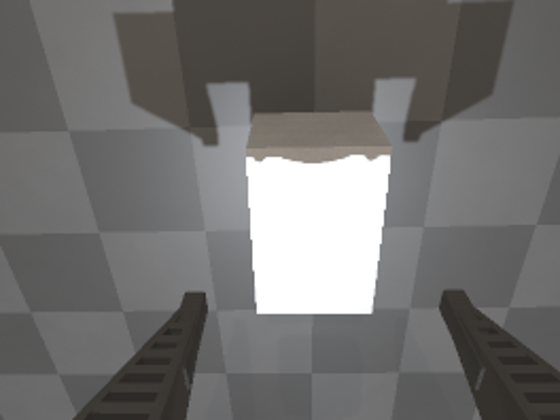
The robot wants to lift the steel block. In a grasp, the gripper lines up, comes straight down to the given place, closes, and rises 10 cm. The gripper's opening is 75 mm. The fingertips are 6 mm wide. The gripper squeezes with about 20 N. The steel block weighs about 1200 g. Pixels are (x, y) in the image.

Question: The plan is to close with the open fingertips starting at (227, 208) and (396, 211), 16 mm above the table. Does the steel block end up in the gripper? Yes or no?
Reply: Yes
